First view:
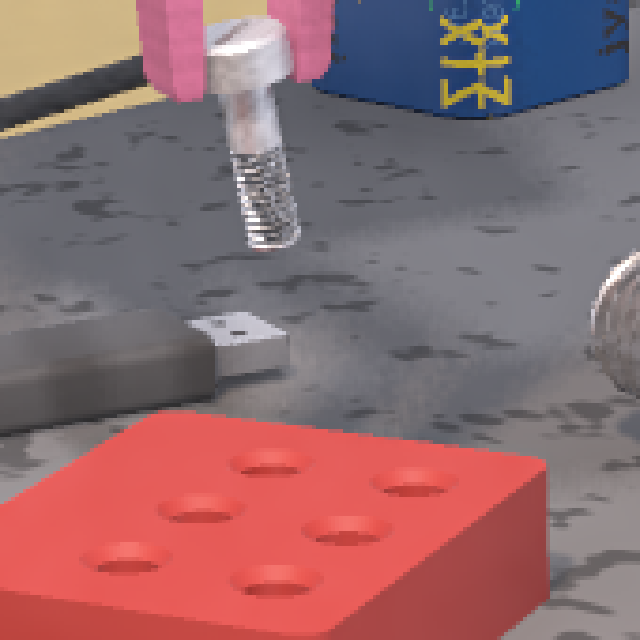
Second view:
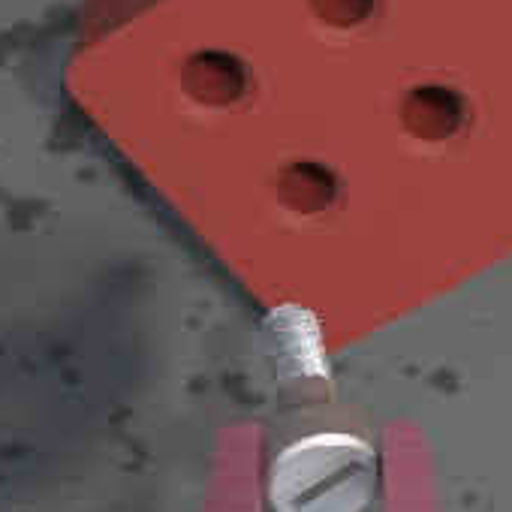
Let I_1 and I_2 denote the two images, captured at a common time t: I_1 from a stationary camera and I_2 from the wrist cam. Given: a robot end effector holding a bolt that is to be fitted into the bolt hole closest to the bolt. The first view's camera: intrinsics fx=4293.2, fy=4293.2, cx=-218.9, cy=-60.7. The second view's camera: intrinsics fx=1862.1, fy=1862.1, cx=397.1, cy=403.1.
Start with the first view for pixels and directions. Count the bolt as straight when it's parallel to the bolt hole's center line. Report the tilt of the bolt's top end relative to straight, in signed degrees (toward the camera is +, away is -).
+4°

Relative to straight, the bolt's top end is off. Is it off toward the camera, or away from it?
toward

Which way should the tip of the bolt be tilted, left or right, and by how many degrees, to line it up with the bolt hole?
Left, 9 degrees

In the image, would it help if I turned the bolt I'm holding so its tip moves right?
No

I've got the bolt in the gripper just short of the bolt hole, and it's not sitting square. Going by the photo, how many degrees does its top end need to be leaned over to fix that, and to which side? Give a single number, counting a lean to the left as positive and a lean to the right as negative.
-9°

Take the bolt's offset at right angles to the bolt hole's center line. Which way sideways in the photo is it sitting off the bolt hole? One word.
right
